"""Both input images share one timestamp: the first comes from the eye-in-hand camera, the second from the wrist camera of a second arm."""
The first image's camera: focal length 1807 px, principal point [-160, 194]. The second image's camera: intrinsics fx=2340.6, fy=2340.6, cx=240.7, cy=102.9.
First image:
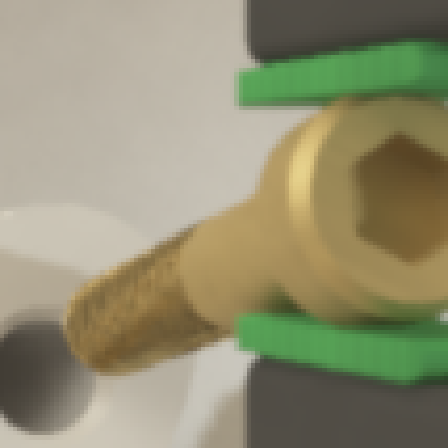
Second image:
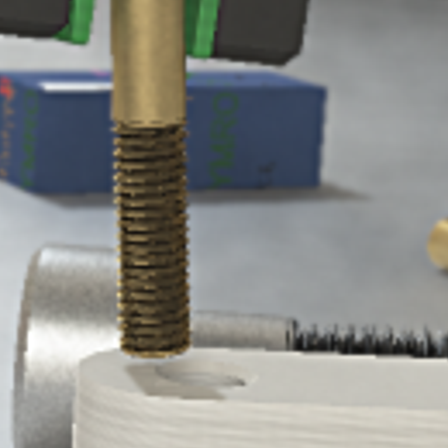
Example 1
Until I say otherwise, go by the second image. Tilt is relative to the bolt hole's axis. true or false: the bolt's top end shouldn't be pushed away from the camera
false
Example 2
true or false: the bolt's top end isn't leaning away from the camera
true
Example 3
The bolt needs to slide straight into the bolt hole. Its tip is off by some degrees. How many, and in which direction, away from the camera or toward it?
4 degrees, away from the camera.
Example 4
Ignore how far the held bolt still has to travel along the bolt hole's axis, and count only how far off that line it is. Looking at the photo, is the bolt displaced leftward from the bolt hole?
Yes
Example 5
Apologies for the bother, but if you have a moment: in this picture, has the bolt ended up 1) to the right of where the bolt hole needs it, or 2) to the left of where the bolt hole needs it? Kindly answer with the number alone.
2
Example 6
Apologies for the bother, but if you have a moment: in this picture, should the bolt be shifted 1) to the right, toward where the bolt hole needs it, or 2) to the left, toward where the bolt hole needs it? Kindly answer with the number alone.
1
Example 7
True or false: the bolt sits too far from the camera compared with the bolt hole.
True
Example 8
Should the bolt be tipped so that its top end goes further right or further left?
right
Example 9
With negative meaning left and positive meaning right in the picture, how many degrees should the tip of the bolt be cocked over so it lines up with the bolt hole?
-5°
